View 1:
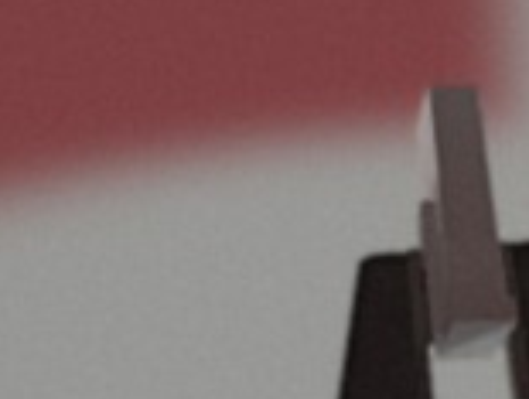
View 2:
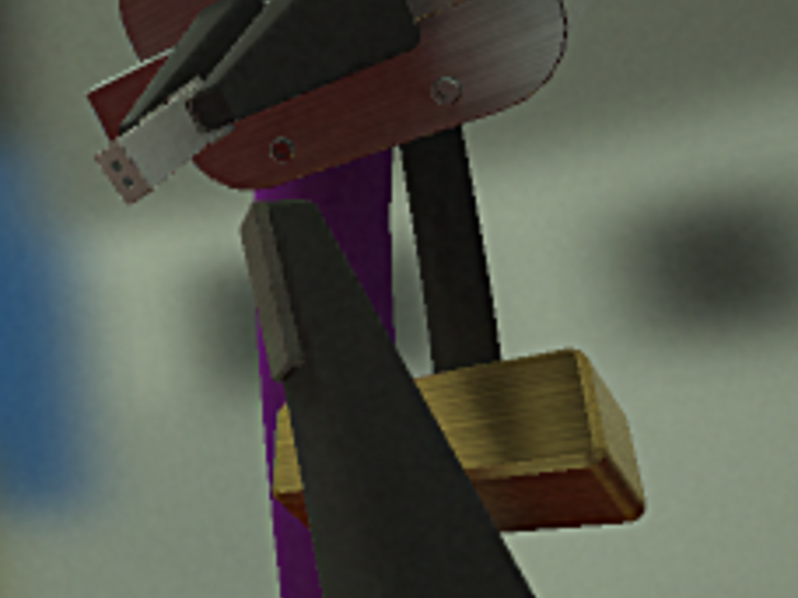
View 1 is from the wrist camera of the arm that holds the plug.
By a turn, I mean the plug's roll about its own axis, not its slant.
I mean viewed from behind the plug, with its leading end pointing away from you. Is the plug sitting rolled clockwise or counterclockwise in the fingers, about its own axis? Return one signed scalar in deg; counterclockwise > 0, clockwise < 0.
-9.9
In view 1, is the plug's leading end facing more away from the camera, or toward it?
Away
